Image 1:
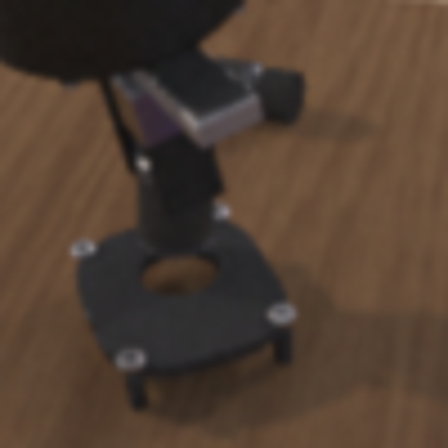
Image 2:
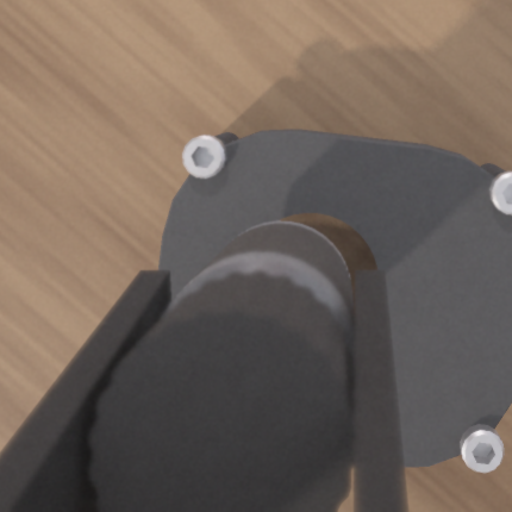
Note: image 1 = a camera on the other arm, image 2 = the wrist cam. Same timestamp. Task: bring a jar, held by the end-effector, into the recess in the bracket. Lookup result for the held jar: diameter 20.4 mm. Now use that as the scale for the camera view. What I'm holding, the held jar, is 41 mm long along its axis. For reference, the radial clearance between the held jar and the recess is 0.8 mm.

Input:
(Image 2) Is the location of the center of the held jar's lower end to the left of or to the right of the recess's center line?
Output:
left

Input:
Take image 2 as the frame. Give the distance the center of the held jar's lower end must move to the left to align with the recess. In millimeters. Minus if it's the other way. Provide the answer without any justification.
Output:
-3.7

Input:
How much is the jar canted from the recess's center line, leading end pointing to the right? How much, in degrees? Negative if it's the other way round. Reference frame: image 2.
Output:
0

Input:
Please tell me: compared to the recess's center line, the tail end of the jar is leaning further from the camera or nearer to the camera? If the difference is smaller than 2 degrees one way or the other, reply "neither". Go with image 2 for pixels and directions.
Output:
nearer

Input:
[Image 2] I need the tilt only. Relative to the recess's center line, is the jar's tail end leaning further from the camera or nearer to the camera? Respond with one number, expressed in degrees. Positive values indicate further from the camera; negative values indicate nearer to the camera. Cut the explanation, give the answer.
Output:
-5
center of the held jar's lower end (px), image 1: [175, 242]
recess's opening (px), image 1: [178, 269]
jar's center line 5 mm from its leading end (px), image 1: [175, 227]
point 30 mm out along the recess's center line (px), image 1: [168, 176]
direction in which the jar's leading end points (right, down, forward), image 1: [-0.11, 0.76, 0.64]
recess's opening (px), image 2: [309, 282]
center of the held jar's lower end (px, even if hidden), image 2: [281, 289]
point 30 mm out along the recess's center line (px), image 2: [285, 383]
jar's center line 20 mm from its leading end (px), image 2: [263, 339]
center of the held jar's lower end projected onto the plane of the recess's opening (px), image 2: [287, 275]
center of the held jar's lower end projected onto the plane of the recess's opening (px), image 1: [177, 261]
